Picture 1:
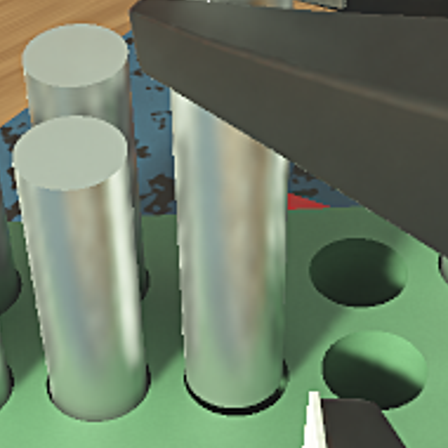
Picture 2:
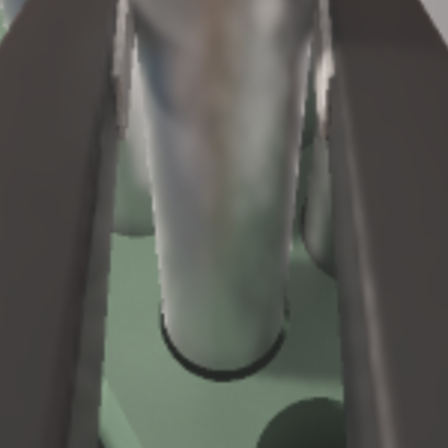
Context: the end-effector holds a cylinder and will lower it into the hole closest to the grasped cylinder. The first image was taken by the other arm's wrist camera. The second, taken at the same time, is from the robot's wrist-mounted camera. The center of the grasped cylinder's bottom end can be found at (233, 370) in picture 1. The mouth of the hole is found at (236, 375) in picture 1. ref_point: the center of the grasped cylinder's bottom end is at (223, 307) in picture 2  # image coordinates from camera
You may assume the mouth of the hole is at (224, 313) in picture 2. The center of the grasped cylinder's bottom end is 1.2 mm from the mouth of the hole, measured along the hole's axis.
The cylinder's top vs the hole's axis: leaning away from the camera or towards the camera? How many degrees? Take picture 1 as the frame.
0 degrees
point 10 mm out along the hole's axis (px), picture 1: (235, 337)
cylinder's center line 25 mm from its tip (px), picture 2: (223, 233)
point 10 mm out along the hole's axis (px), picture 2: (224, 286)
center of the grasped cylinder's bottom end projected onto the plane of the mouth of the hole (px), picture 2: (223, 311)
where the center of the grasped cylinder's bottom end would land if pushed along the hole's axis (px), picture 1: (234, 374)
